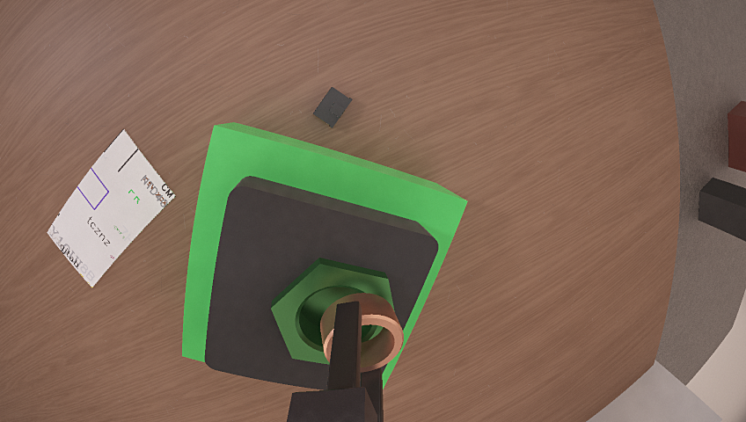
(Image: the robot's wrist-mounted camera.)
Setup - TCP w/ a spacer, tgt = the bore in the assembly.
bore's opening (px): x=337, y=321
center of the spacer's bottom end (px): x=358, y=323
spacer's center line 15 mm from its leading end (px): x=364, y=344
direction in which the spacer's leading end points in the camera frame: [-0.21, -0.40, 0.89]
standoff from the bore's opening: 7 mm
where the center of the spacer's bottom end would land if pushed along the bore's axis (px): x=355, y=315

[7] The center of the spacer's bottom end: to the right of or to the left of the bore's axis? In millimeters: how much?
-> right, 10 mm

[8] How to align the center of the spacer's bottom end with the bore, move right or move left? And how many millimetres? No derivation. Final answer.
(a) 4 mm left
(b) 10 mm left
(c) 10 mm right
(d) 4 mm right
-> b

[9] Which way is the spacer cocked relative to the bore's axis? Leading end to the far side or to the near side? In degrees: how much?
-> near side, 5 deg

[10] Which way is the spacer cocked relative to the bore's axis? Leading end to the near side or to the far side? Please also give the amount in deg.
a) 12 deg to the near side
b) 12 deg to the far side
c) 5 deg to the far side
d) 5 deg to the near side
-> d
